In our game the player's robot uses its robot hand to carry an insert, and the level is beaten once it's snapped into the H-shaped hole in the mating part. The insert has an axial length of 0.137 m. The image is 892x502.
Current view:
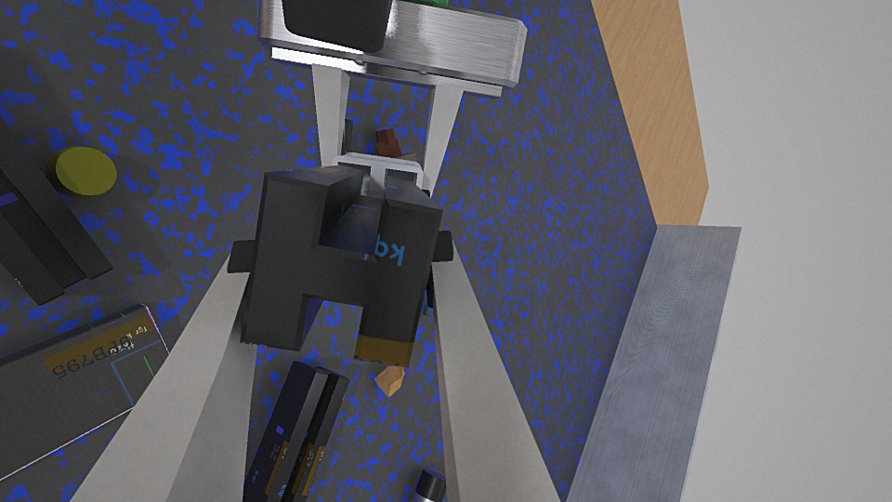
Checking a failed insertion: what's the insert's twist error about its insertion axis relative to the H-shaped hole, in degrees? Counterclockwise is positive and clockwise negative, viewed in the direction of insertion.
-4°
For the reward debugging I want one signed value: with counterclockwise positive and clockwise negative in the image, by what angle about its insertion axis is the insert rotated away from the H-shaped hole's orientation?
-4°
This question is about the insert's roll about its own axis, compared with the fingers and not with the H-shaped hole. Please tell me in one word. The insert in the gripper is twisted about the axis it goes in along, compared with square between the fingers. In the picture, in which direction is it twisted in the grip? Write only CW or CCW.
CW
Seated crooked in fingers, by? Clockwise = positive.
+14°
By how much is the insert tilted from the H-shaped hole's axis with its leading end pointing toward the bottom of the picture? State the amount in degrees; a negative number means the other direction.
1
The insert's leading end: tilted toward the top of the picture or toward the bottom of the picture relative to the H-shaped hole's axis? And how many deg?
1 degree down
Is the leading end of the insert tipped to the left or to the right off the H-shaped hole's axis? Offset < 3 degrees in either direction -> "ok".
ok
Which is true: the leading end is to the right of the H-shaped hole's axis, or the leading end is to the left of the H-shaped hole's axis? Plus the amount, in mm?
2.1 mm left
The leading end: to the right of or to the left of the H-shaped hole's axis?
Left
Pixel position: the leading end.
[369, 208]
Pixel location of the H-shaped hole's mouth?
[374, 206]
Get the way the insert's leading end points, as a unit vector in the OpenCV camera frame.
[-0.13, -0.20, 0.97]
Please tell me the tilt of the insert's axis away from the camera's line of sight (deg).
7
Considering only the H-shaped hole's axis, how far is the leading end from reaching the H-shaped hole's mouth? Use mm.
Can't tell exactly from nearly end-on: probably 0 to 8 mm. A side view would help.
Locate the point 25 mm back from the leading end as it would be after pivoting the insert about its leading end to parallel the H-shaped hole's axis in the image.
[365, 214]
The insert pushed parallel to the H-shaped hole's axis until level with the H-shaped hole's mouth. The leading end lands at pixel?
[370, 207]
